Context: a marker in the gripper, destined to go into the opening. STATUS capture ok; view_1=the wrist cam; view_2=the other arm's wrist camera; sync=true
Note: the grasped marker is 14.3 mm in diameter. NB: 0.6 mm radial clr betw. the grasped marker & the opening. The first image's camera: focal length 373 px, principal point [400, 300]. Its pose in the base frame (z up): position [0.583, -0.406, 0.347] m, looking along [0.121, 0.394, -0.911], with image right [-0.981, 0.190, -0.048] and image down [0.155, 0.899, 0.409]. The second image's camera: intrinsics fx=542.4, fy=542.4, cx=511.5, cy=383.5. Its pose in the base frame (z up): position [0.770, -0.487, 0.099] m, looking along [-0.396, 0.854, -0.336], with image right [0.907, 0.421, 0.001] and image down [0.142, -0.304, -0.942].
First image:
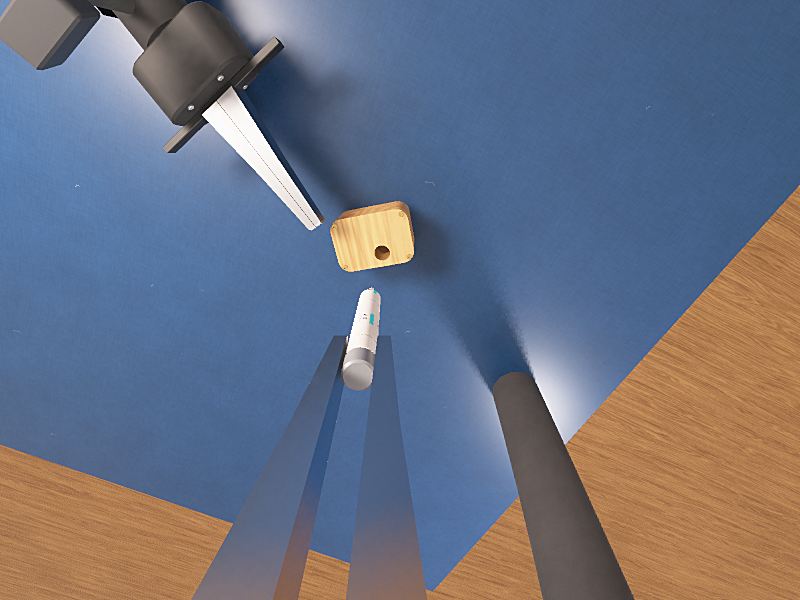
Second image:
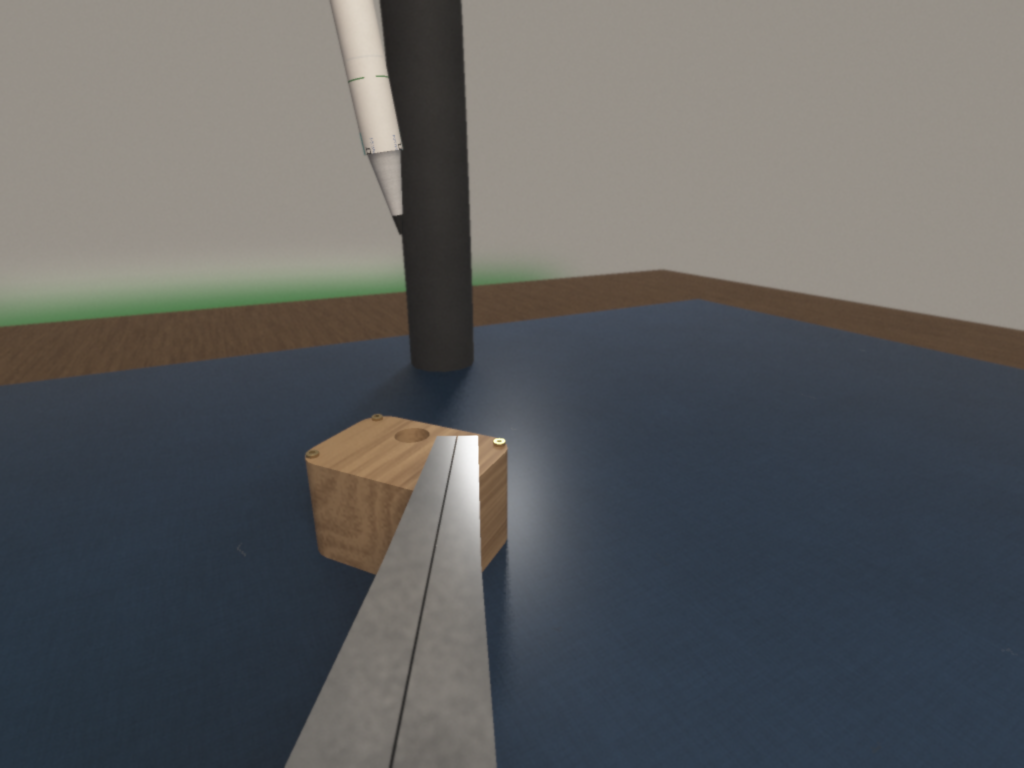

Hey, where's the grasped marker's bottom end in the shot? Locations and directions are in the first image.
[371, 287]
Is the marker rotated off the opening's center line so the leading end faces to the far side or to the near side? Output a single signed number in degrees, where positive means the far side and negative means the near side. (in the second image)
1.7
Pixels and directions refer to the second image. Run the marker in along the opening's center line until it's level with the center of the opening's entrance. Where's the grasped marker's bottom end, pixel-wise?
[414, 434]
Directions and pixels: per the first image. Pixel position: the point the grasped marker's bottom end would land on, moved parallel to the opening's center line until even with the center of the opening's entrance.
[382, 254]
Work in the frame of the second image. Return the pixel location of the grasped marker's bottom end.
[401, 234]
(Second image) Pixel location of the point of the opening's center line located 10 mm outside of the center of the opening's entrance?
[410, 414]
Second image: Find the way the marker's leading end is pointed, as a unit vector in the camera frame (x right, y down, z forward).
[0.14, 0.91, 0.39]
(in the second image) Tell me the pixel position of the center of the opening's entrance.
[412, 435]
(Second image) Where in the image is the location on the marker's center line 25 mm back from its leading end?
[386, 166]
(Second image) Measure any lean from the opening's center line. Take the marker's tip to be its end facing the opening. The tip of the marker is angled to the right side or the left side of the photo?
It is angled to the right side.
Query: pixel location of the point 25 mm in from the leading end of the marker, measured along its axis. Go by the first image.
[370, 296]
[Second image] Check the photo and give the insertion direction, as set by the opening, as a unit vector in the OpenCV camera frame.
[0.00, 0.94, 0.34]
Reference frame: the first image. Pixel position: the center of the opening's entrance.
[382, 253]
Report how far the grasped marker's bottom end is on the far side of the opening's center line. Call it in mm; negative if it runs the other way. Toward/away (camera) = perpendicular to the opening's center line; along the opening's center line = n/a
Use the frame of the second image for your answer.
0.9
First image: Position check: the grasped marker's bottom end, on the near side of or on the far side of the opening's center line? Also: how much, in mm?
1.3 mm to the far side
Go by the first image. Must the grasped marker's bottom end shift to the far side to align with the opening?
No
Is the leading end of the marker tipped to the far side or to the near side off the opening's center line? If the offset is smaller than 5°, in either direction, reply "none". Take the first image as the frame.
Far side
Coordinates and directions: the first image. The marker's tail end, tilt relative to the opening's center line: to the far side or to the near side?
Near side
